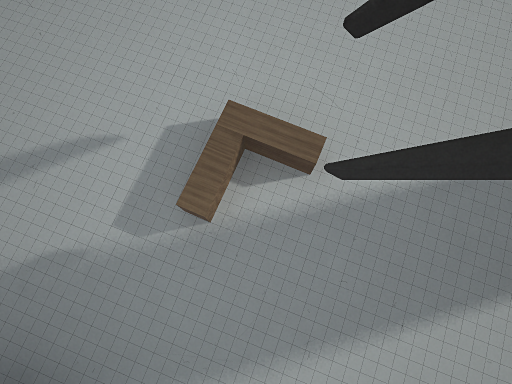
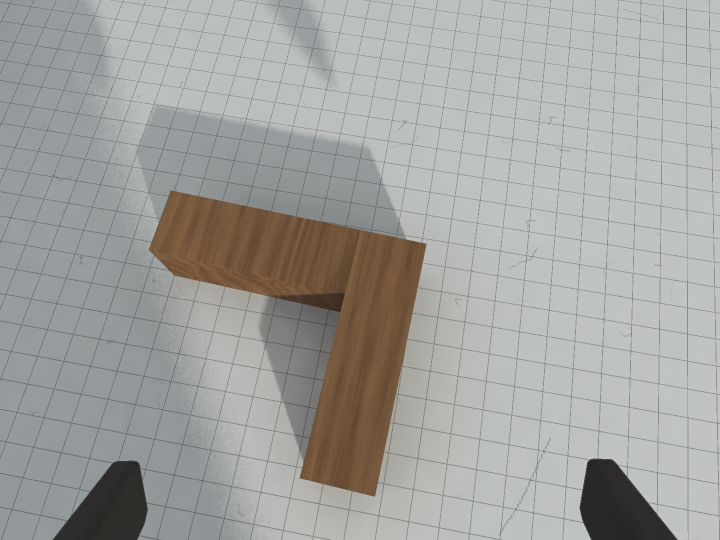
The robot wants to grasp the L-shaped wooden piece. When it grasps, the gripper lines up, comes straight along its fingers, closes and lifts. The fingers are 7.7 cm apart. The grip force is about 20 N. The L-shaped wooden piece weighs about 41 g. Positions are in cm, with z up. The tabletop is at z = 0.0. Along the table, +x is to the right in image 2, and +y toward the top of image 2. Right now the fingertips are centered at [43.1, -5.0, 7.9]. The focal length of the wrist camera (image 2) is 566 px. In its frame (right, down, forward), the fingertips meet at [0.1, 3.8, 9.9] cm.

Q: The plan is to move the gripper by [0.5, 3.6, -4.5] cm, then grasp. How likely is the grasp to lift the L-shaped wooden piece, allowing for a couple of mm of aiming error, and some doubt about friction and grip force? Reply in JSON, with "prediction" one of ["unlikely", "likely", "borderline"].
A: {"prediction": "unlikely"}

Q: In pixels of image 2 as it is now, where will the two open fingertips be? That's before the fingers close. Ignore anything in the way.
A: [239, 339] and [524, 338]

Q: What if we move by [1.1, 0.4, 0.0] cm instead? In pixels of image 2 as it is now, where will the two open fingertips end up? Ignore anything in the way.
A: [207, 465] and [641, 463]
